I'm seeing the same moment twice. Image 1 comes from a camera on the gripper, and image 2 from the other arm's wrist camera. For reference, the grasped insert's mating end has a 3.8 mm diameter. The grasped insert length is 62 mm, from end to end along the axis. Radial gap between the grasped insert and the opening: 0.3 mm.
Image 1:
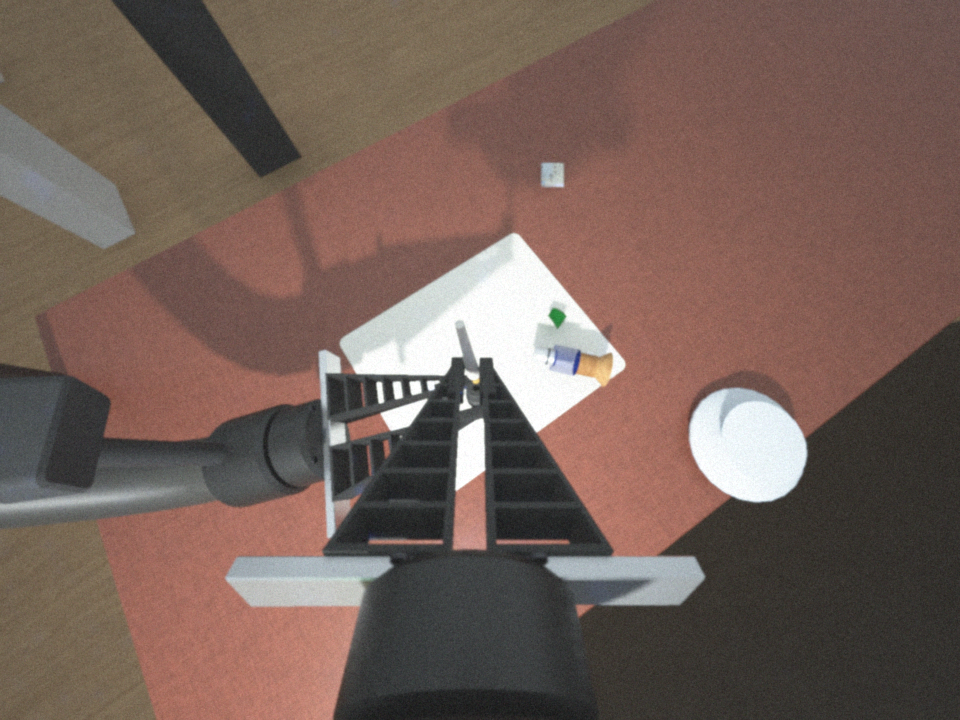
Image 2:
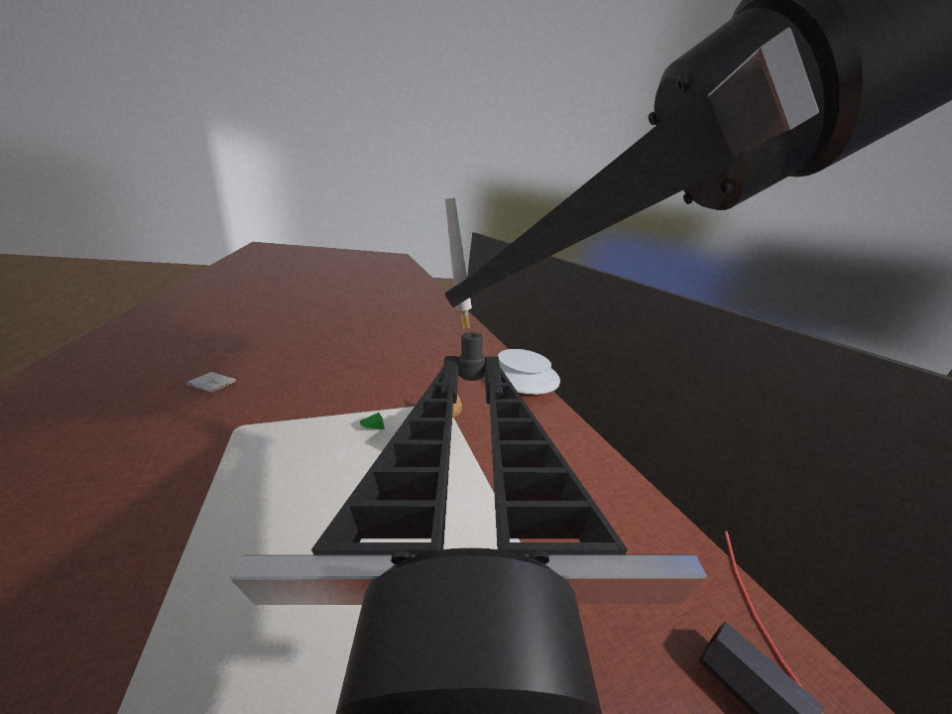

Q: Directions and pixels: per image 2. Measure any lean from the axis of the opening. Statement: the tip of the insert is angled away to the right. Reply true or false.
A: true

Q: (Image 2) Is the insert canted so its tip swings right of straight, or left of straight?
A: Right

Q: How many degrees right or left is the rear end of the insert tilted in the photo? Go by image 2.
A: 7° left.

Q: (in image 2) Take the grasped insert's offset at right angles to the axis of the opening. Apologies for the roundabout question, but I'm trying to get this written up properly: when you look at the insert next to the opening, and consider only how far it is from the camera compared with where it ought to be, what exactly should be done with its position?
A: Move it closer to the camera

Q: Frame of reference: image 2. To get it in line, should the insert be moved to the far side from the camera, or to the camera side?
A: To the camera side, 0.9 mm.

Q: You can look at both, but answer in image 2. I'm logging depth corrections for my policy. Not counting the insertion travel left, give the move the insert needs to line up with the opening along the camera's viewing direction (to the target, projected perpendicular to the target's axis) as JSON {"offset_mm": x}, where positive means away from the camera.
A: {"offset_mm": -0.9}

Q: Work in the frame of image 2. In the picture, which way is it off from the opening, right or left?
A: left

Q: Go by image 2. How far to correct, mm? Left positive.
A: -3.0 mm

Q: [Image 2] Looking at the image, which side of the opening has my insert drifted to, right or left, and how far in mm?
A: Left, 3.0 mm

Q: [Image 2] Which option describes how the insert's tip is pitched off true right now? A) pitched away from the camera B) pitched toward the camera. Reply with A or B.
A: A
